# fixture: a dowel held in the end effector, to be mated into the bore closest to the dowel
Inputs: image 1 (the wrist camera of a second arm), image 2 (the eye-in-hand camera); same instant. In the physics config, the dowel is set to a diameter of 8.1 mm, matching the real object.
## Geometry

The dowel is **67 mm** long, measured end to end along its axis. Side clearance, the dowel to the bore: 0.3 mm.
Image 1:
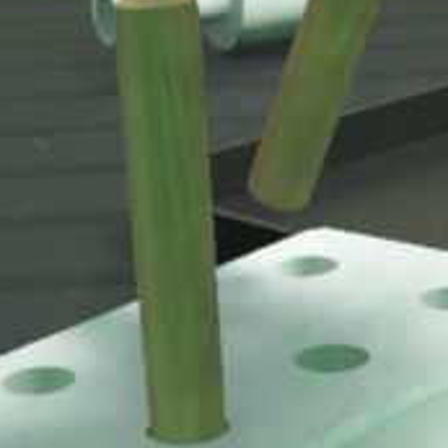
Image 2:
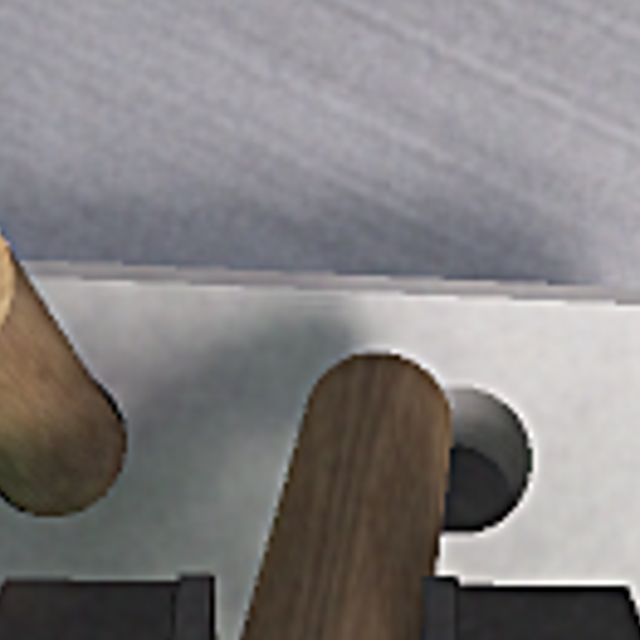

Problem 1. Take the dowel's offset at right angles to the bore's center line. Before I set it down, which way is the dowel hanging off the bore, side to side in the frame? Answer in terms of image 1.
Left
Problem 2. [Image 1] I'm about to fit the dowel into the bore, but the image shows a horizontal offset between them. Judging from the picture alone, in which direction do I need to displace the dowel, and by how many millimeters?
Right, 3.1 mm.
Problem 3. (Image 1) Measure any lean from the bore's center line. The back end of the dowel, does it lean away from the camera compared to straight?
No
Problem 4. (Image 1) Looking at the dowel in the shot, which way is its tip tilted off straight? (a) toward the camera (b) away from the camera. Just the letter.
b
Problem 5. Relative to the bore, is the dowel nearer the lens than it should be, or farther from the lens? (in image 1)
Nearer
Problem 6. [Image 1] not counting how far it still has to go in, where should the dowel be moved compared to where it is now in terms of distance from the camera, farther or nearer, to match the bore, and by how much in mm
farther, 3.5 mm
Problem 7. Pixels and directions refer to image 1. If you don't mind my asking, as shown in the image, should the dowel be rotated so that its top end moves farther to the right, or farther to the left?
Its top end should move 18° farther to the left.
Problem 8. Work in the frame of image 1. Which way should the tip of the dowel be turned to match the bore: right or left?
Right
